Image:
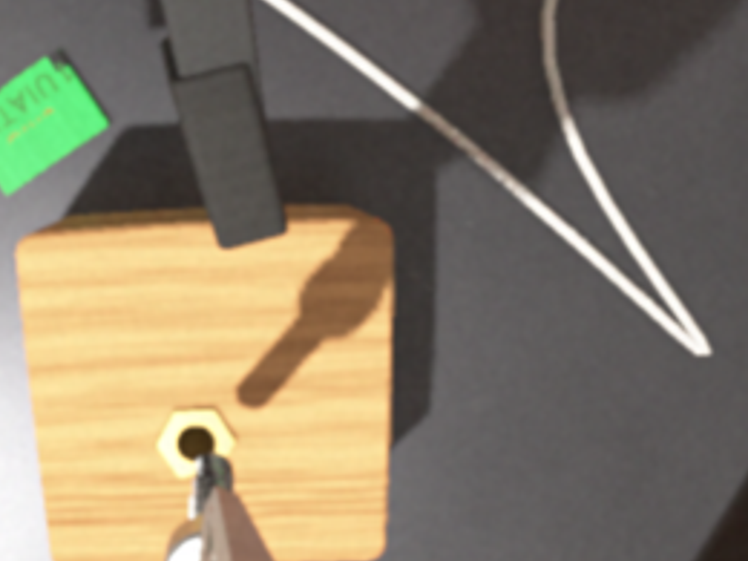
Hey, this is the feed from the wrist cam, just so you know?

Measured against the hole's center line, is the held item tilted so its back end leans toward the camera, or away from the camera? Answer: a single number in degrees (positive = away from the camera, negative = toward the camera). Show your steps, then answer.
Tip at (213, 469)
10 mm back along its center line: (213, 488)
If it were straight, that would be at (213, 488)
The difference has a component of 0.0 px away from the camera
At about 4.91 px/mm, that's 0.0 / 4.91 = 0.0 mm
Its back end leans asin(0.0 / 10) = 0° that way
Final answer: 0
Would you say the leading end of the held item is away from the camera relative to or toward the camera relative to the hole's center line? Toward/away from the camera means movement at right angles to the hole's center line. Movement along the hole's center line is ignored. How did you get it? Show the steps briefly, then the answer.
Tip at (213, 469), hole at (195, 443)
Gap along the axis ≈ 18.9 mm
Pushed straight in, it lands at (214, 439)
Its miss has a component of 5.4 px toward the camera
Scale that way ≈ 4.3 px/mm
Offset = 5.4 / 4.3 = 1.3 mm
Final answer: toward
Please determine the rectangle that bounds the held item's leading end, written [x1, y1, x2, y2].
[194, 451, 232, 487]
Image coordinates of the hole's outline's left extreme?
(174, 442)
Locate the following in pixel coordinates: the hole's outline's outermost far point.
(195, 463)
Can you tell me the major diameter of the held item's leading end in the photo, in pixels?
38 px
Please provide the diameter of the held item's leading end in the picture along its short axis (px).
36 px
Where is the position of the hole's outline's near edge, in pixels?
(196, 423)
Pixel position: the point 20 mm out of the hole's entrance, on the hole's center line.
(193, 476)
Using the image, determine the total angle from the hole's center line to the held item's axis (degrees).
0 degrees
